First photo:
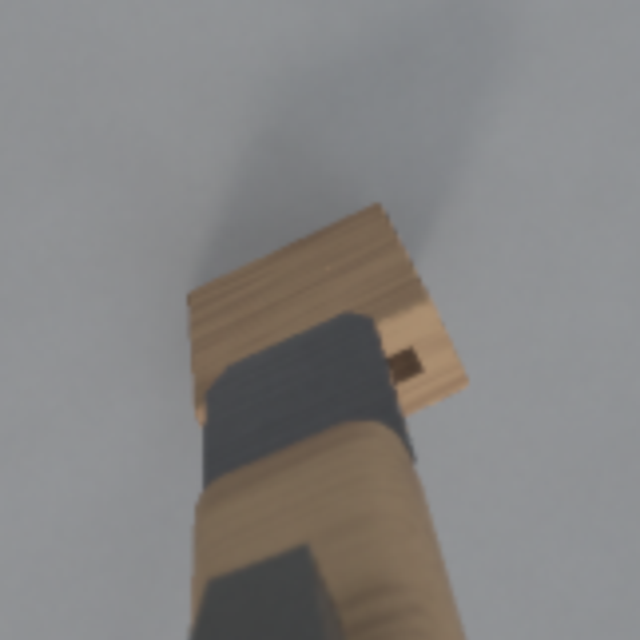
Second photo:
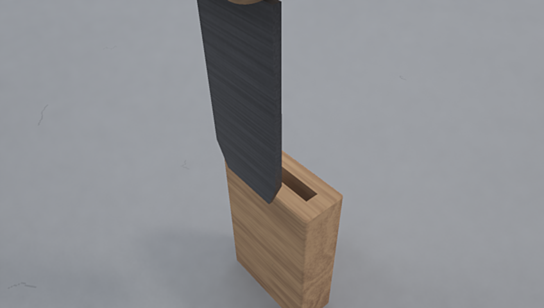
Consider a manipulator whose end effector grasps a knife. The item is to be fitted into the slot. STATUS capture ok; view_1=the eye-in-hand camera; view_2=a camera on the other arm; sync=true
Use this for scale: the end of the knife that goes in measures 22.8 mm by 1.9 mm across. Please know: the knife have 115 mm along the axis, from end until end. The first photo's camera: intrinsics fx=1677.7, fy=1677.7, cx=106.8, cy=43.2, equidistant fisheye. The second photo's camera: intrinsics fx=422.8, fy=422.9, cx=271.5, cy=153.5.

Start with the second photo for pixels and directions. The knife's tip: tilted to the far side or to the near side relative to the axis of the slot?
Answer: Far side
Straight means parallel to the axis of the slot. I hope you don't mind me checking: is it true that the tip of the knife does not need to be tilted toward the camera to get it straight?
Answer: No
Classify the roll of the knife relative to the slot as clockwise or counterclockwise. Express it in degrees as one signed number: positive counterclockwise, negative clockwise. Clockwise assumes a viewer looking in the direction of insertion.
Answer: -0.1
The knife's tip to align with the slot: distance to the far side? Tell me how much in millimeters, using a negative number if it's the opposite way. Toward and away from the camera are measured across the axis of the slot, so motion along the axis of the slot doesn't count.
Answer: 8.3
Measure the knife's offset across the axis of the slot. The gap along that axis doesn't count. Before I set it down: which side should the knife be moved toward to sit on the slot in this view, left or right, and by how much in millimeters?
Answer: Right, 8.1 millimeters
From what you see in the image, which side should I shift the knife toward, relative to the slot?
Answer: The right
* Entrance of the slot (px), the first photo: (333, 399)
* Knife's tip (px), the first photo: (288, 341)
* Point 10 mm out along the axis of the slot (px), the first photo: (340, 427)
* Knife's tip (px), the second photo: (249, 184)
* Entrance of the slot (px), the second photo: (279, 172)
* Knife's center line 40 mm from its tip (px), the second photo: (237, 38)
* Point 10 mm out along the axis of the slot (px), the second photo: (279, 144)
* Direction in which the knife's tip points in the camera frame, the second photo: [0.02, 0.73, 0.69]
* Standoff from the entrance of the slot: 4.3 mm
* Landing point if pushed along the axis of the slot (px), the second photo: (250, 195)
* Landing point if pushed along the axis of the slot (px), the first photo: (286, 330)
